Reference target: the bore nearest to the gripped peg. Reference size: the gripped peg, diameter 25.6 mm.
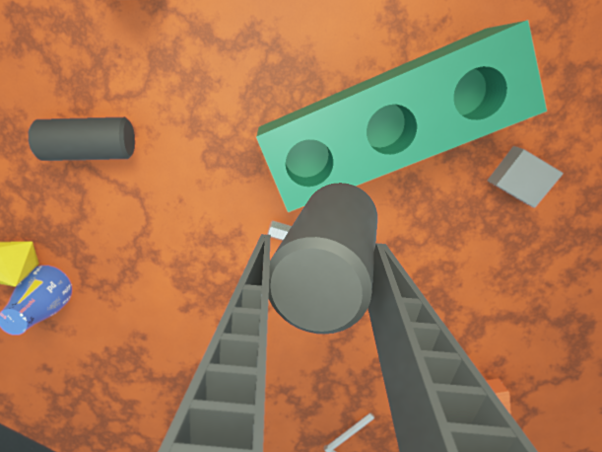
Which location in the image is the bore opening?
(309, 163)

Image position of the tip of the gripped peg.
(340, 216)

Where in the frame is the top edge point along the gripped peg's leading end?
(342, 187)

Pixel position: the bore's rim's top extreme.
(310, 139)

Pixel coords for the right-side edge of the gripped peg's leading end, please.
(371, 219)

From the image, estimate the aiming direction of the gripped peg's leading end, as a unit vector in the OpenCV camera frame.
[0.29, -0.32, 0.90]

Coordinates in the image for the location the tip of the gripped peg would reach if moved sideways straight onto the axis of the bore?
(328, 212)

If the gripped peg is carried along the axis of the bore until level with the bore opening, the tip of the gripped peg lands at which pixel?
(317, 166)

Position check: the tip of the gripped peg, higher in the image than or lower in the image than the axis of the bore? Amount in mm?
lower, 1 mm

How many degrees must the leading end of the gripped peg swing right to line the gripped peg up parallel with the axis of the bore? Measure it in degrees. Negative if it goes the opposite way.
-14

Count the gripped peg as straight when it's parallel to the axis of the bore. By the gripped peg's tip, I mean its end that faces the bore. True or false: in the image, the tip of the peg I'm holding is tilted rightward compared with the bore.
True
